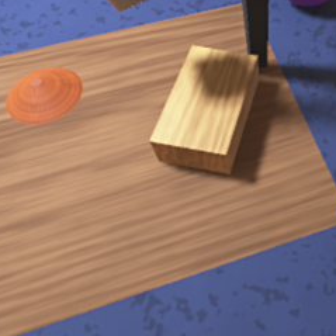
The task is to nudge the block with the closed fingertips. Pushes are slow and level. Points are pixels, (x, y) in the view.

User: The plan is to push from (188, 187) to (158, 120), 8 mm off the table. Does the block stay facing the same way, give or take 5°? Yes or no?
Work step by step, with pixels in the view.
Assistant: In the view, it goes mostly up.
The center of mass is at (210, 106).
The push's line passes left of the center of mass.
Pushing up, left of the center of mass, turns it clockwise.
Answer: No
